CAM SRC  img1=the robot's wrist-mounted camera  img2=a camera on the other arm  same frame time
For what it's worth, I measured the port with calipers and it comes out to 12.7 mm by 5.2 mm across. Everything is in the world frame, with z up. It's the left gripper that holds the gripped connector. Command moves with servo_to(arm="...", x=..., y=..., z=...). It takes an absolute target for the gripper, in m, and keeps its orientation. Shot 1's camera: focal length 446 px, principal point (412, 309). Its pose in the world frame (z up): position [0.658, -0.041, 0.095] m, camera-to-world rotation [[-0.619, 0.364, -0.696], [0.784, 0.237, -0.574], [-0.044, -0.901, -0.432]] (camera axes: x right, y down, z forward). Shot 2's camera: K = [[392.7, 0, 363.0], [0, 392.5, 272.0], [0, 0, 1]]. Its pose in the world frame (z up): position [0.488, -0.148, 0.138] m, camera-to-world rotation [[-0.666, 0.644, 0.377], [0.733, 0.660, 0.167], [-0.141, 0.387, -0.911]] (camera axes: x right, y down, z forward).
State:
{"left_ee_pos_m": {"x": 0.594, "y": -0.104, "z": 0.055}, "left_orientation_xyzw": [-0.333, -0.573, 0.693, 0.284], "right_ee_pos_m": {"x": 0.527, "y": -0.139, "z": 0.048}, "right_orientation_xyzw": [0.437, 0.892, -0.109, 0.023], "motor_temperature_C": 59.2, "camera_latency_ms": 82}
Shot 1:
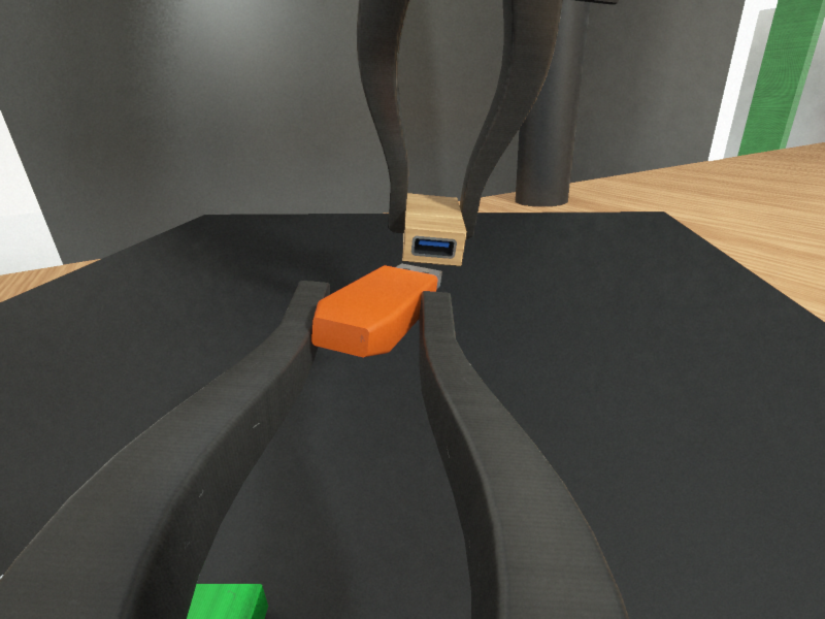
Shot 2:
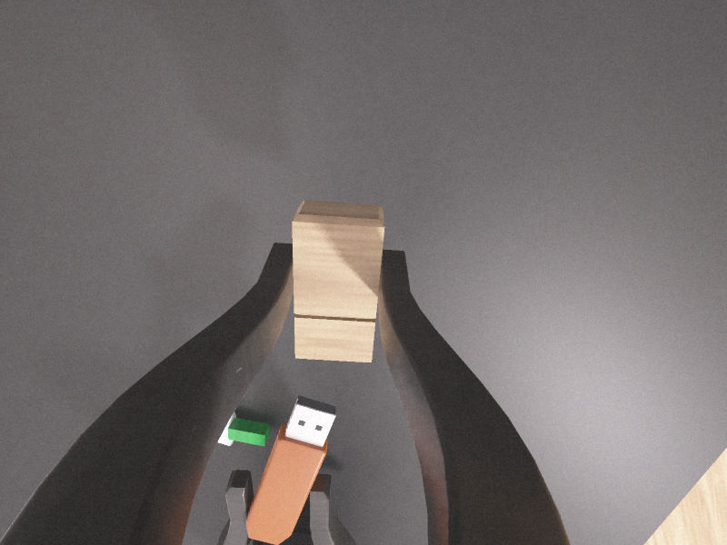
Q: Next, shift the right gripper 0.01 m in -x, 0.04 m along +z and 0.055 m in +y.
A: servo_to(arm="right", x=0.517, y=-0.084, z=0.088)
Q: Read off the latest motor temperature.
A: 59.2 C
